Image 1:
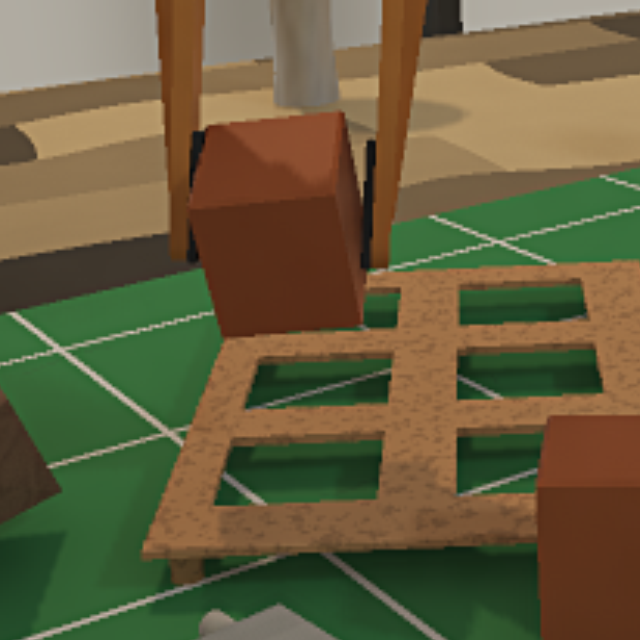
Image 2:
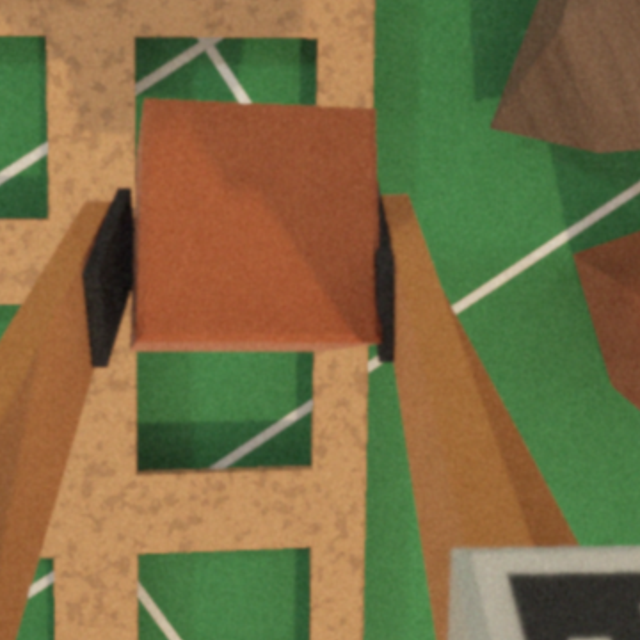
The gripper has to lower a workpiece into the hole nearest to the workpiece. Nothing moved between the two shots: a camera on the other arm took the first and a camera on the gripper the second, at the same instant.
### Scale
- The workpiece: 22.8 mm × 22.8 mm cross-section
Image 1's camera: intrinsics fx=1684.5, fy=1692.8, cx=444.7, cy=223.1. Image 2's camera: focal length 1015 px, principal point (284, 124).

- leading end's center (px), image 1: (298, 290)
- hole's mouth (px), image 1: (300, 467)
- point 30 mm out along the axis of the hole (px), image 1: (286, 292)
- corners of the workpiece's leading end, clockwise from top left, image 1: (243, 257), (365, 245), (358, 326), (228, 338)
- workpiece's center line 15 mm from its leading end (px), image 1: (281, 218)
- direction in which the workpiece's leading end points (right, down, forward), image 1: [0.13, 0.80, 0.59]
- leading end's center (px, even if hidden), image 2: (229, 253)
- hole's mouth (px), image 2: (226, 128)
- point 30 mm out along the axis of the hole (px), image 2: (235, 156)
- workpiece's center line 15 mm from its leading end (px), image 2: (245, 236)
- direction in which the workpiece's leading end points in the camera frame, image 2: [-0.17, 0.24, 0.96]
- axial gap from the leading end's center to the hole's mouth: 26.1 mm
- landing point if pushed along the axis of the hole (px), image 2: (222, 212)
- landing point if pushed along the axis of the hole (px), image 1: (310, 436)

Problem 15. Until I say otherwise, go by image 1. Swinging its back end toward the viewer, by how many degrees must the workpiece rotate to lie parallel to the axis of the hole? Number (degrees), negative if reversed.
-19

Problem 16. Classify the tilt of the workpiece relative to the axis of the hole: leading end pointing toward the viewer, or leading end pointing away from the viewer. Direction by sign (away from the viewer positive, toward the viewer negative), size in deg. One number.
19

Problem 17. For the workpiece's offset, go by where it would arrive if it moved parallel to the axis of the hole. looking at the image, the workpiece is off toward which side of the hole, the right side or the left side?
the right side

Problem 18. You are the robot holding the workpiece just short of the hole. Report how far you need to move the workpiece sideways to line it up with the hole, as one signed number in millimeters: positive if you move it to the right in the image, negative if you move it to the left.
-2.1 mm

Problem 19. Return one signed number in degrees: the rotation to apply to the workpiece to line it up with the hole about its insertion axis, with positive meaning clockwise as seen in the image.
-2

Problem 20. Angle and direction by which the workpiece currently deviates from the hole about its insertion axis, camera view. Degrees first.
2° clockwise

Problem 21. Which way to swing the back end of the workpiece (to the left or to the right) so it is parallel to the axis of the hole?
right

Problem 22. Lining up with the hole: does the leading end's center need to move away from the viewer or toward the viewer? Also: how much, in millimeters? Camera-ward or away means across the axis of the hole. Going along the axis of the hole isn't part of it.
12.1 mm toward

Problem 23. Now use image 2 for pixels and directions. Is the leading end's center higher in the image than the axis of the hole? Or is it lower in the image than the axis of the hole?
lower
